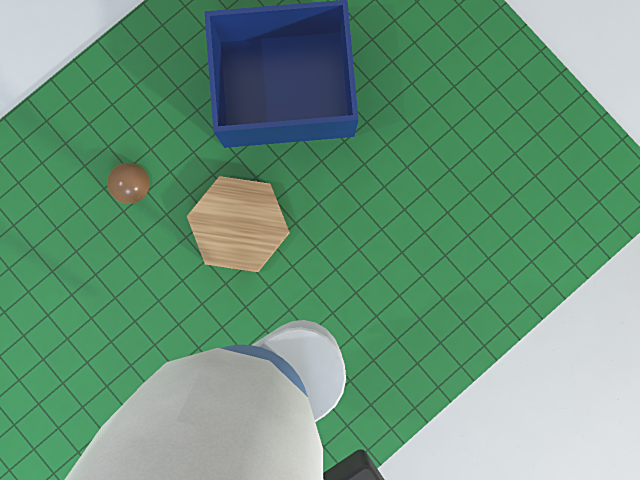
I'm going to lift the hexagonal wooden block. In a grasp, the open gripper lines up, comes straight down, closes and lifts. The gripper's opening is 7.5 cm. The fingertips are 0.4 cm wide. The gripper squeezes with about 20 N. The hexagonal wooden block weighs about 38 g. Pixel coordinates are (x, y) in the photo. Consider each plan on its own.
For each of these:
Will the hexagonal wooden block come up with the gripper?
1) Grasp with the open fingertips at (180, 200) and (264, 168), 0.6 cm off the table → No
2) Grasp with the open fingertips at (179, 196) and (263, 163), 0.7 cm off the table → No
